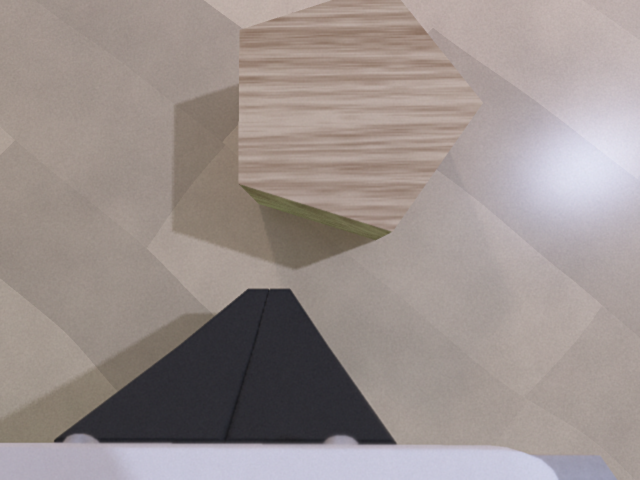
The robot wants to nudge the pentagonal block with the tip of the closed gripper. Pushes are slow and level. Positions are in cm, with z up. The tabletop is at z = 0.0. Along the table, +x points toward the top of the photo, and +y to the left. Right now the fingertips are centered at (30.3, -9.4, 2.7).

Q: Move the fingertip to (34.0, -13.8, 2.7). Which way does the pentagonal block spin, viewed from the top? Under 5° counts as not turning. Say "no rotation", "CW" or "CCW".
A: CCW

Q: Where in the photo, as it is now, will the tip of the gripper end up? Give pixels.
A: (425, 167)

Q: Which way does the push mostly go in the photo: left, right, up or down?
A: right

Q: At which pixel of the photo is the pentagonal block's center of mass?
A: (344, 126)

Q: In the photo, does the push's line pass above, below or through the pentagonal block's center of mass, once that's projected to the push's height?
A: Below it
